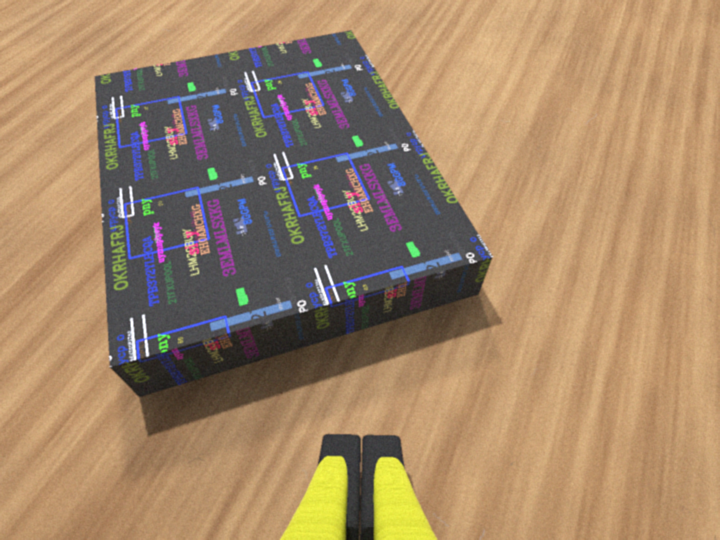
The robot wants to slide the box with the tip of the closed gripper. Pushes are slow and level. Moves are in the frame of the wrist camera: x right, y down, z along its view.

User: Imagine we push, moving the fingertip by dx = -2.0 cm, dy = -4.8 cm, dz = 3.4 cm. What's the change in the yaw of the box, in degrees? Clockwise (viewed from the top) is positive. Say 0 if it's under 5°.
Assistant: 0
